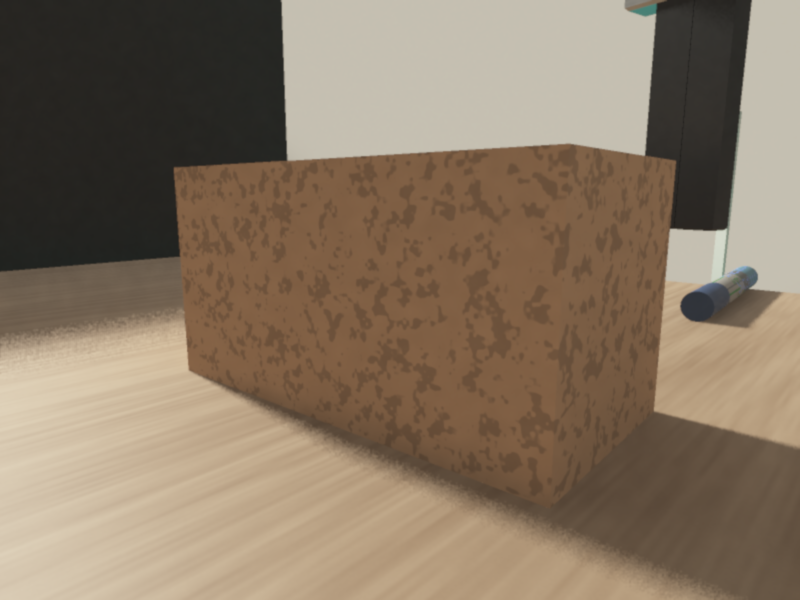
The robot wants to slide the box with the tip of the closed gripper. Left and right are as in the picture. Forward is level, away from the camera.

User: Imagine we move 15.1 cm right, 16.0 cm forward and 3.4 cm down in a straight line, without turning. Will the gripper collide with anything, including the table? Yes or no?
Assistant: No
